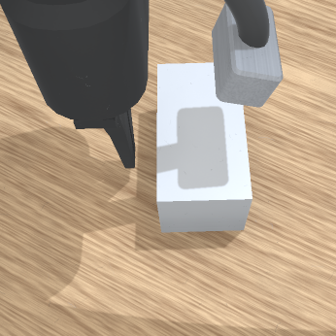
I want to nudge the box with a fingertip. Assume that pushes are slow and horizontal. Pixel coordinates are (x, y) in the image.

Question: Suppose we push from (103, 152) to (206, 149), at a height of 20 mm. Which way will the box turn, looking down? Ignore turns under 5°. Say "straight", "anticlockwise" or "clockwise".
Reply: straight
